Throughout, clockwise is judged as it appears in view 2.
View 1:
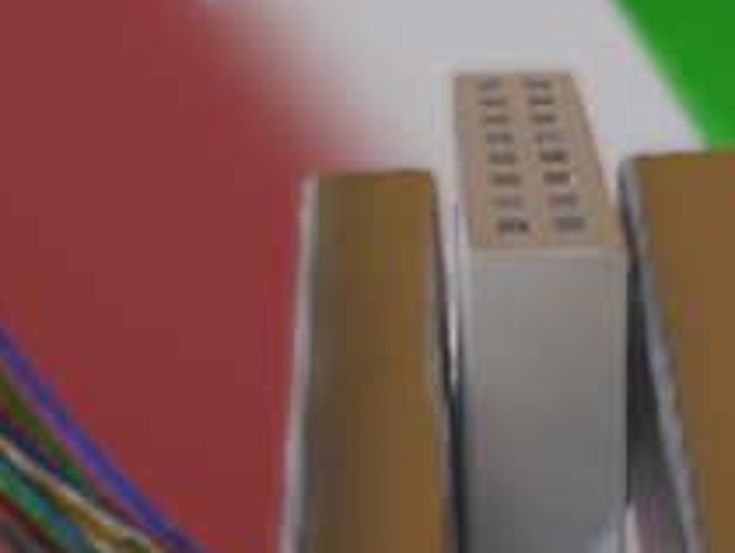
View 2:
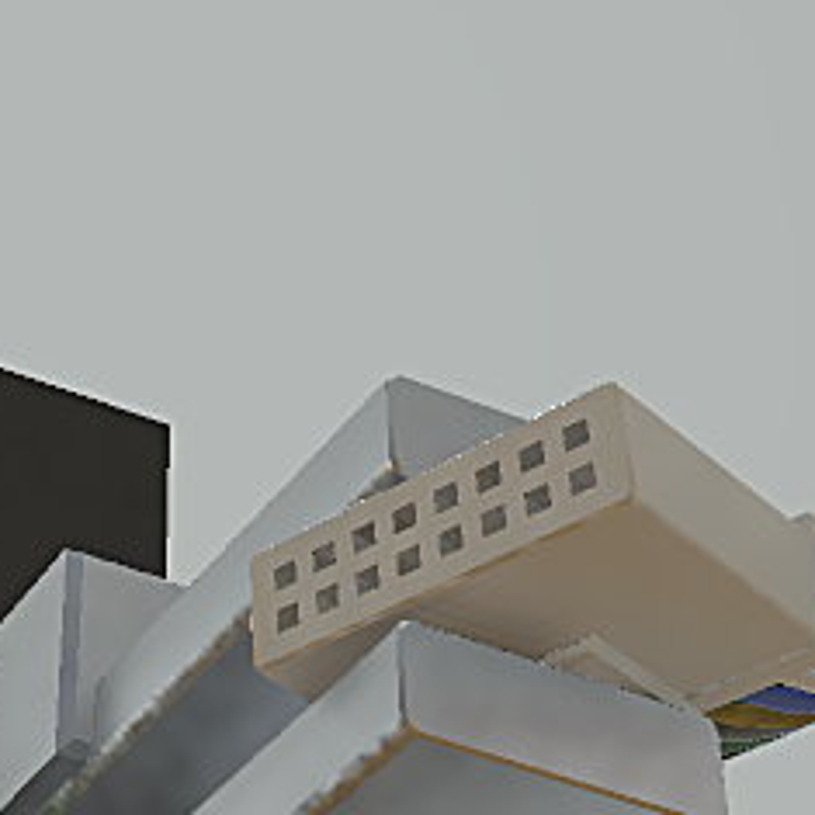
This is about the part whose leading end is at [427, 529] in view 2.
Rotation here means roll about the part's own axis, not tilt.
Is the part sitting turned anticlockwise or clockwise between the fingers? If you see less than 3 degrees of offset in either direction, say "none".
none
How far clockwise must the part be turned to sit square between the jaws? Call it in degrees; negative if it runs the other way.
+1
